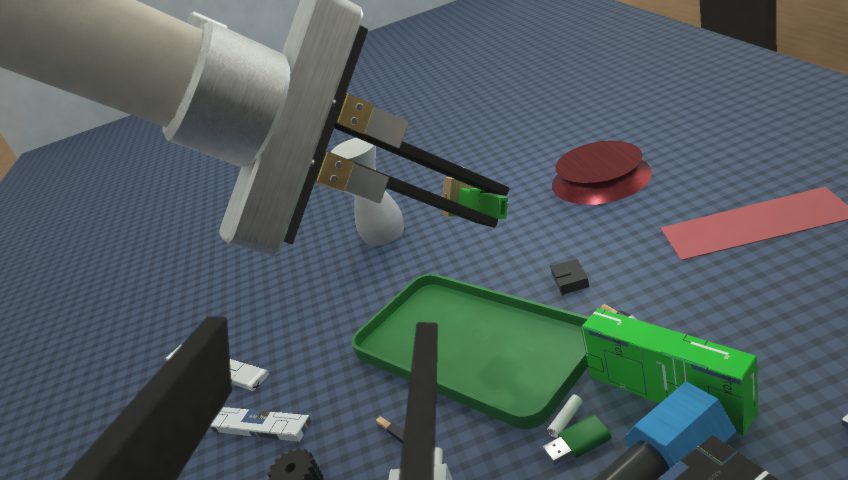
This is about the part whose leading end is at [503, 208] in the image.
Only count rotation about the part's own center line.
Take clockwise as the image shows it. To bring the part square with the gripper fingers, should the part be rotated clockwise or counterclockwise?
clockwise

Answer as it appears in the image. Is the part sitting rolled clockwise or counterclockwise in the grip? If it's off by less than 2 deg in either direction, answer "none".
counterclockwise

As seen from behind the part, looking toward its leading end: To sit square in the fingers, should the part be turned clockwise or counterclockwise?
counterclockwise

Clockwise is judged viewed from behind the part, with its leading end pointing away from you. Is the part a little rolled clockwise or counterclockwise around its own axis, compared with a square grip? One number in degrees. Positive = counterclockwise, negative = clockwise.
-18
